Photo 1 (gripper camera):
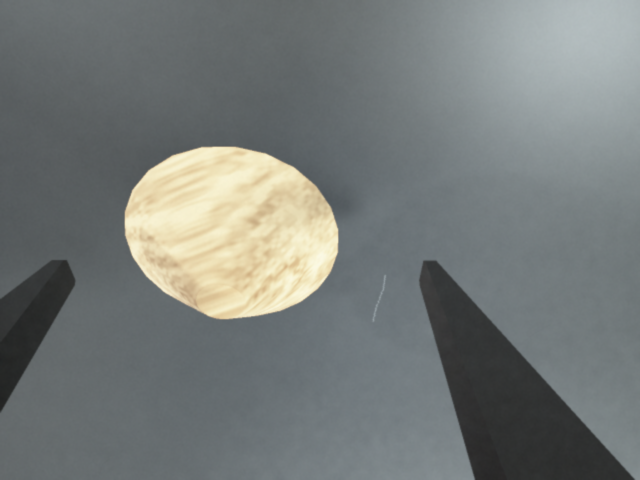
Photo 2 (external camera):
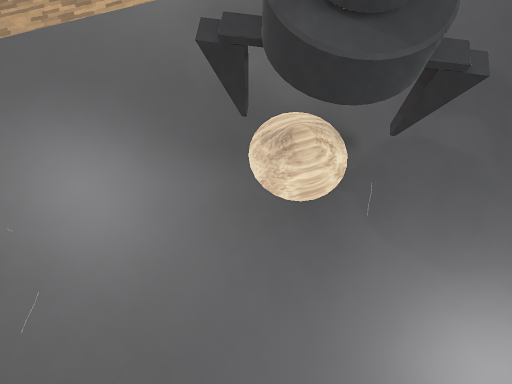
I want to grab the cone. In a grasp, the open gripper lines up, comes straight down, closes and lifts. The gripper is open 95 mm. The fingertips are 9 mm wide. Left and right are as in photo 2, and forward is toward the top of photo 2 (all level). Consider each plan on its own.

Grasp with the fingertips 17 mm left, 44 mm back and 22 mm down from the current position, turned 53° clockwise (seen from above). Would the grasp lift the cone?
No

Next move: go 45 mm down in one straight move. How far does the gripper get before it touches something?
About 28 mm
